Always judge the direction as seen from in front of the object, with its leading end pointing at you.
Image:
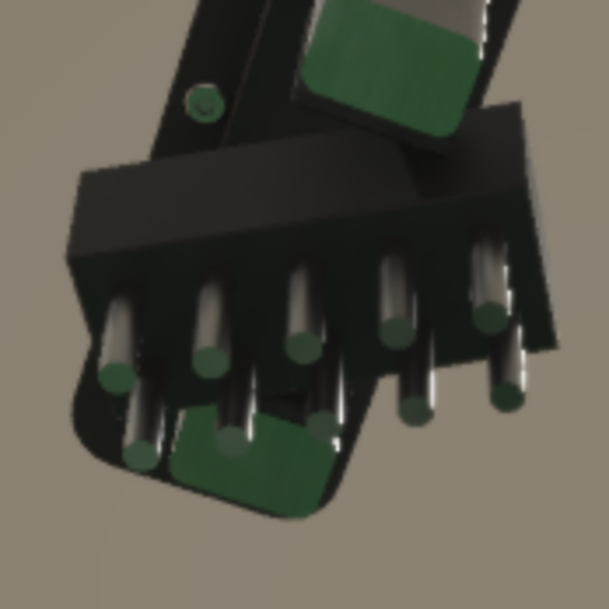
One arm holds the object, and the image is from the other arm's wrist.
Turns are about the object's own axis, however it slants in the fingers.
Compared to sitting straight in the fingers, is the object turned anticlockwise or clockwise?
Anticlockwise

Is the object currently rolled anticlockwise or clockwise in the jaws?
Anticlockwise

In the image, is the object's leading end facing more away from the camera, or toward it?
Toward
